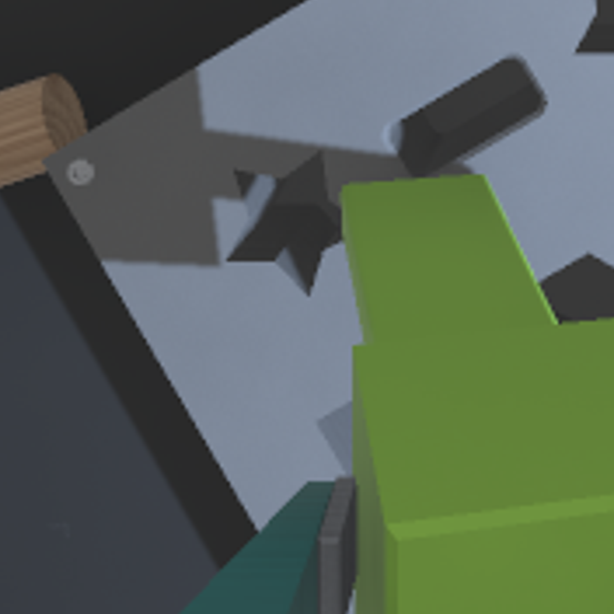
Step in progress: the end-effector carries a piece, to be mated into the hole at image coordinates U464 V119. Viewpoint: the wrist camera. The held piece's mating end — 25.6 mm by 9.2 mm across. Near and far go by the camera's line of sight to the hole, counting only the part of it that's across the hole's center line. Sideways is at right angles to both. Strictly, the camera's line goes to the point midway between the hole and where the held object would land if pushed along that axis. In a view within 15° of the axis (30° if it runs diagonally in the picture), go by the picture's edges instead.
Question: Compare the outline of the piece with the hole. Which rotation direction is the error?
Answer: Clockwise
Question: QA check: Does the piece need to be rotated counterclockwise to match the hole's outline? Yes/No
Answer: Yes
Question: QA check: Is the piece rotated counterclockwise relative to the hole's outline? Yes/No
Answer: No
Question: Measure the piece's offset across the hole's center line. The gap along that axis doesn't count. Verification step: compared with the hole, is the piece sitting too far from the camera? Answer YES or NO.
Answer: YES
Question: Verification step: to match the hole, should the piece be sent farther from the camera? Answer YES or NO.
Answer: NO
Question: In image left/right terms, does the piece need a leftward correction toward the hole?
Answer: No
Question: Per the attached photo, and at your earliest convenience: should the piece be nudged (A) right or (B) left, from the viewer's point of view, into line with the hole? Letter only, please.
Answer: A
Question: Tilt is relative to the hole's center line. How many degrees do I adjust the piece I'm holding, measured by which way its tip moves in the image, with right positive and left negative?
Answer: 18°
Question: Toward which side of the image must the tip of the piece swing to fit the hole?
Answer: Right
